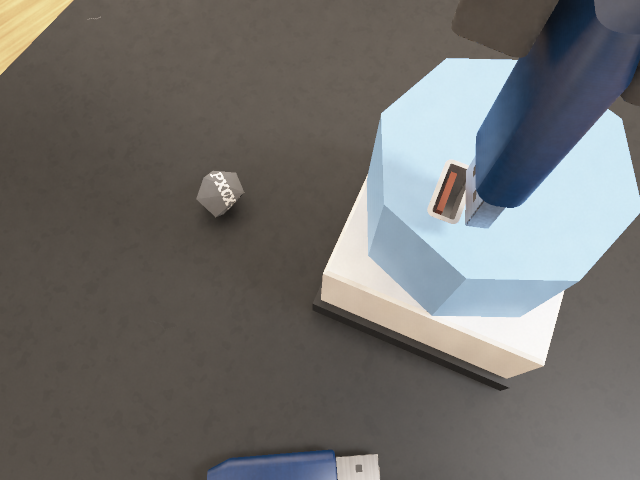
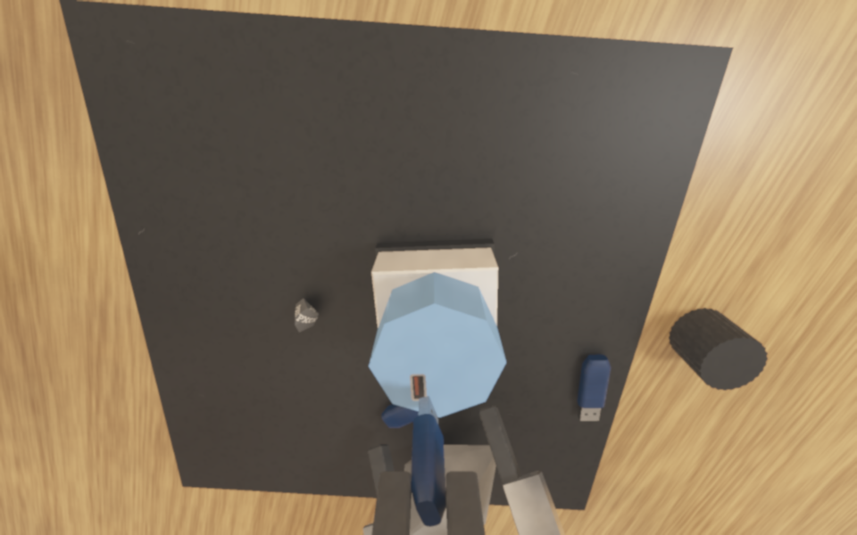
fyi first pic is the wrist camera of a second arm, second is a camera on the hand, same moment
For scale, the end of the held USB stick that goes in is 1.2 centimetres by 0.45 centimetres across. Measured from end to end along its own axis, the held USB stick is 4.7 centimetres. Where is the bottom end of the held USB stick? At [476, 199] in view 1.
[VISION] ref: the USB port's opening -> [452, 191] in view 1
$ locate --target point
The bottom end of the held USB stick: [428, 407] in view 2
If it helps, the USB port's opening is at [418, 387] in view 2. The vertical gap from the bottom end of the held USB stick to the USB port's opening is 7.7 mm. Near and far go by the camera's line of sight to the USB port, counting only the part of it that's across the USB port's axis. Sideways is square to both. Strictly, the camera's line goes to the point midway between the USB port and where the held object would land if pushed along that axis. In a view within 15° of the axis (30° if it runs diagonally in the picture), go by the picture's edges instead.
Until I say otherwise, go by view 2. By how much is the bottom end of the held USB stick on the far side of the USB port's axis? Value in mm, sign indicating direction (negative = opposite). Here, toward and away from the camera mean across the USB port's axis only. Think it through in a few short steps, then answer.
View 2: leading end at [428, 407], USB port at [418, 387]
View 1: leading end at [476, 199], USB port at [452, 191]
Let g be the gap along the axis, d the offset away from view 2's camera, and s the offset to the right in view 2
s ≈ 4.6 mm
In view 2 it looks 7.9 mm out along the axis: 0.64 g + 0.77 d - 0.02 s = 7.9
In view 1 it looks 0.7 mm out along the axis: 0.51 g - 0.86 d + 0.04 s = 0.7
Solving: g = 7.7 mm, d = 4.0 mm
So: 4.0

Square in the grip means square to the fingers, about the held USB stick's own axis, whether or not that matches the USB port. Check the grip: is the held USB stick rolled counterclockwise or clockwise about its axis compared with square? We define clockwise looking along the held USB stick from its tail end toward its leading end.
counterclockwise

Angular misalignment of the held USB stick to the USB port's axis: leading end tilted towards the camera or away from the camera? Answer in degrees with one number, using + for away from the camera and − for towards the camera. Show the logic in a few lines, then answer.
Leading end at [428, 407]
30 mm back along its center line: [428, 467]
If it were straight, that would be at [427, 469]
The difference has a component of 2.4 px towards the camera
At about 2.08 px/mm, that's 2.4 / 2.08 = 1.2 mm
Its tail end leans asin(1.2 / 30) = 2° that way, so its leading end points away from the camera
So: 2

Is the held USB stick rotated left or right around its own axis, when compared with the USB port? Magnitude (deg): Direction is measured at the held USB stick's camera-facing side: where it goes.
left, 16°

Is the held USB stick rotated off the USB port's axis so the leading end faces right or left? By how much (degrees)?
left, 1°

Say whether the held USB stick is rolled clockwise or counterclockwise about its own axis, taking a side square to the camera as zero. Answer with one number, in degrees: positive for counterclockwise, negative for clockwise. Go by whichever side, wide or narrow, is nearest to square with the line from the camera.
19
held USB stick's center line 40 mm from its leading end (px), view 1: [586, 44]
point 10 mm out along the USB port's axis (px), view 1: [465, 167]
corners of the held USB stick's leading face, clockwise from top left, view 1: [465, 170], [488, 173], [488, 229], [464, 226]
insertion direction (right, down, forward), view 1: [-0.01, 0.36, 0.93]
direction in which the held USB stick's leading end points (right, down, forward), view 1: [-0.04, 0.39, 0.92]
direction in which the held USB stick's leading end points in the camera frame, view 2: [0.00, -0.36, 0.93]
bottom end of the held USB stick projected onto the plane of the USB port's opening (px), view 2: [428, 395]
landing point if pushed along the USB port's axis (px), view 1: [465, 216]

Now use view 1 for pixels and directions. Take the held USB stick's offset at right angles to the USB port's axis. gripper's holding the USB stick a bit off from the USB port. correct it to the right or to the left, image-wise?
to the left
